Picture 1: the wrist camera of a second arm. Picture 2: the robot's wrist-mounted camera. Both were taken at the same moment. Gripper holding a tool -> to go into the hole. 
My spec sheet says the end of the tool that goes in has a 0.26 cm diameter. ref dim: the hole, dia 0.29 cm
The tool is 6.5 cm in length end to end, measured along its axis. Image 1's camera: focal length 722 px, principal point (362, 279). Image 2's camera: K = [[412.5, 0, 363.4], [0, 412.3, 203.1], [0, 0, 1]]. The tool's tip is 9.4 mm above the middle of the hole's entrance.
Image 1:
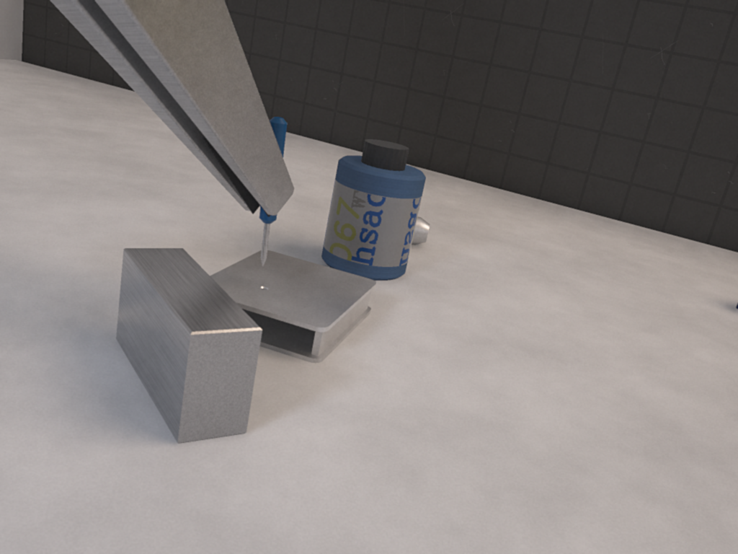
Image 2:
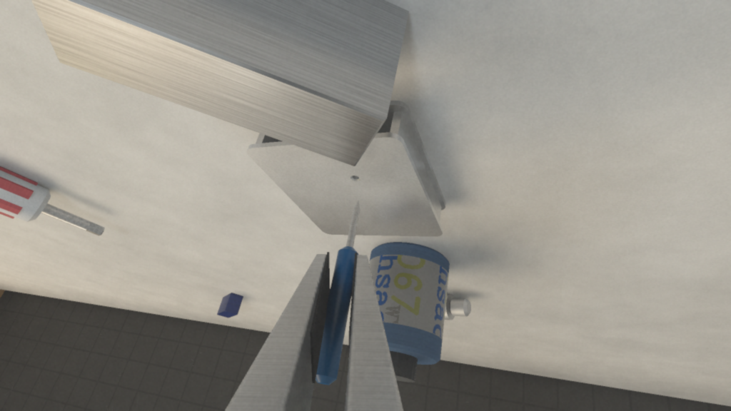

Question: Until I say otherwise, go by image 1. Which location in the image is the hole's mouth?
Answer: (264, 288)

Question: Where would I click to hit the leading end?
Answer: (262, 266)

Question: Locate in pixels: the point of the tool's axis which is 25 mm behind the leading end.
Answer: (268, 211)

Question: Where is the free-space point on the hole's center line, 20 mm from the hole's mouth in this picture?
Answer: (270, 245)

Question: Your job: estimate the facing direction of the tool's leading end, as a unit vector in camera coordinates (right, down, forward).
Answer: [-0.15, 0.93, 0.32]

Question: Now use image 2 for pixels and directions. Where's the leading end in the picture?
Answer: (358, 200)

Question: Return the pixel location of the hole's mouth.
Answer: (355, 178)

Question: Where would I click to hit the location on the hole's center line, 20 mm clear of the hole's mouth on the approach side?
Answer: (344, 224)

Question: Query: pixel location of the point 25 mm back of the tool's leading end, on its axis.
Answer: (346, 261)

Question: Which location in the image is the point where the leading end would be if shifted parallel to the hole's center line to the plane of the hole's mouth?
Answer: (363, 179)

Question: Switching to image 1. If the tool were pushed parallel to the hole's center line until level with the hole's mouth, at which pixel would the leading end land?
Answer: (259, 285)

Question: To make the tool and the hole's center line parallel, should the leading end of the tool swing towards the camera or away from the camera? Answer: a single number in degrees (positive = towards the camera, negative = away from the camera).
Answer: 0

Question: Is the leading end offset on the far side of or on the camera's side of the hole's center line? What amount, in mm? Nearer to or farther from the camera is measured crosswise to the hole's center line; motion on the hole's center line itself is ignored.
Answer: 2.3 mm to the far side
